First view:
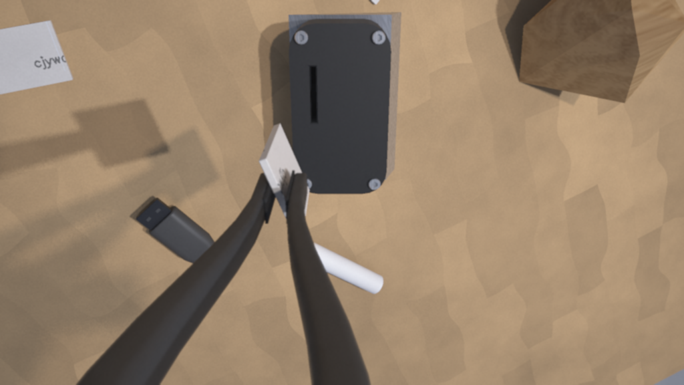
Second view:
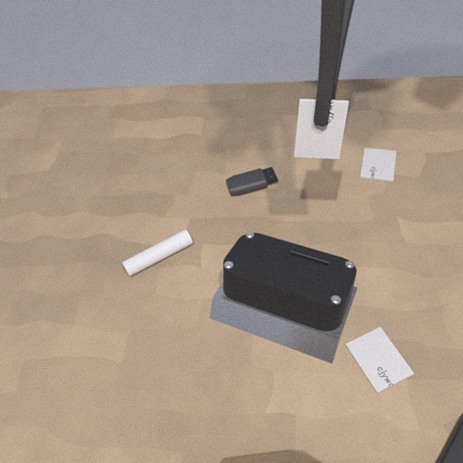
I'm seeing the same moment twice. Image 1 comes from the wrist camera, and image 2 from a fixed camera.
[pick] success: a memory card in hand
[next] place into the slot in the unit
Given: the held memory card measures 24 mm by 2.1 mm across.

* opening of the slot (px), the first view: (313, 95)
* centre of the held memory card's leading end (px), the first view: (292, 158)
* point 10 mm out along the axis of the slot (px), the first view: (311, 100)
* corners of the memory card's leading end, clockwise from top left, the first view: (273, 125), (280, 123), (309, 189), (303, 191)
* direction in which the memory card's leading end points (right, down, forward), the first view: [0.00, -0.40, 0.92]
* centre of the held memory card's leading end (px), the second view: (316, 157)
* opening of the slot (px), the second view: (308, 258)
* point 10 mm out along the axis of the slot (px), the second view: (310, 245)
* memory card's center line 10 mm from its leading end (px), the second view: (318, 140)
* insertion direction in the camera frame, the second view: [-0.01, 0.79, 0.61]
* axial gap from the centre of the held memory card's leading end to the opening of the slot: 68 mm
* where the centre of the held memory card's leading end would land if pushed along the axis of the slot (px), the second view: (303, 253)
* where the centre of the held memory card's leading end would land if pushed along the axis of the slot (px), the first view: (305, 105)
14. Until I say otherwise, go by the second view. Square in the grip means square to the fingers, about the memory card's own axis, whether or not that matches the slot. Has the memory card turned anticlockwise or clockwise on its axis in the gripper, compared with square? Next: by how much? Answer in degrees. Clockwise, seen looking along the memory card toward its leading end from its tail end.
21° anticlockwise
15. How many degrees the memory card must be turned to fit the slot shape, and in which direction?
21° clockwise
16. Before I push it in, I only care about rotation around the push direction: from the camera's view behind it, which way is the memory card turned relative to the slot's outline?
Counterclockwise
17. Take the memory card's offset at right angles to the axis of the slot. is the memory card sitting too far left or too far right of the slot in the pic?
too far left
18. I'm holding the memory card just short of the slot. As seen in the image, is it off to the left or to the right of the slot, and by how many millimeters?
To the left, 4 mm
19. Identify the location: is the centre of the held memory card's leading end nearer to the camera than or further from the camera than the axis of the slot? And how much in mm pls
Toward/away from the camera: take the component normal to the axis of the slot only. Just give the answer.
4 mm further
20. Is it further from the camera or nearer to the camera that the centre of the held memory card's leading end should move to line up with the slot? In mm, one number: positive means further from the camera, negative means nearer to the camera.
-4
